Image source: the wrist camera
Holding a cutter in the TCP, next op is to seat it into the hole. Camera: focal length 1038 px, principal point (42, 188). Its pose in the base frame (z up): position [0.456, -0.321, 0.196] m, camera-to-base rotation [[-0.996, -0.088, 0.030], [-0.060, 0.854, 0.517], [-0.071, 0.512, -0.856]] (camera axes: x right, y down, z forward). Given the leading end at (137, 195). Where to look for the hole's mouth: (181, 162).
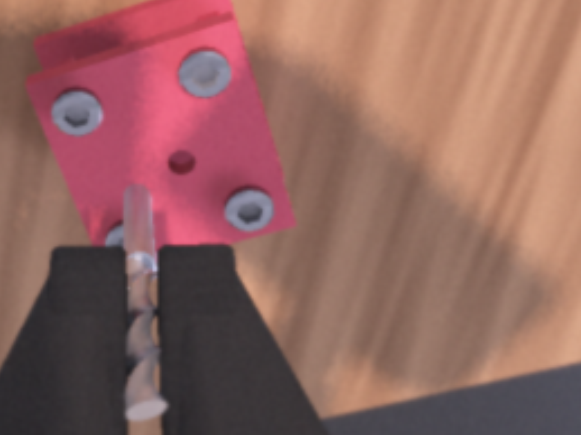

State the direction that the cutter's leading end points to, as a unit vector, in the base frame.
[-0.02, 0.21, -0.98]

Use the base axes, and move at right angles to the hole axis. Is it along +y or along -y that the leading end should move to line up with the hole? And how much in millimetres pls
-y, 1 mm

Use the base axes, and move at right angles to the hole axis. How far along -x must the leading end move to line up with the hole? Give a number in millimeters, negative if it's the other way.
6

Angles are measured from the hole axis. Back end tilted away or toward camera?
toward

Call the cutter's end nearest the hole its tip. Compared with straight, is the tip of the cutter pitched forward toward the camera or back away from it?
The tip is pitched back away from the camera.

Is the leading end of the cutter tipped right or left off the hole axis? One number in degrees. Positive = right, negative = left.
-1.1
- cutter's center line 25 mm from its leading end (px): (140, 270)
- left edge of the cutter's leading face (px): (123, 196)
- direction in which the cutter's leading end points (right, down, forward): [0.07, -0.32, 0.94]
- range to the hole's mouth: 14.5 cm
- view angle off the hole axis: 29.5°
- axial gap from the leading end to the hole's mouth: 8 mm
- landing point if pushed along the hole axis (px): (136, 164)
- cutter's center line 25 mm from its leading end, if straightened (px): (138, 311)
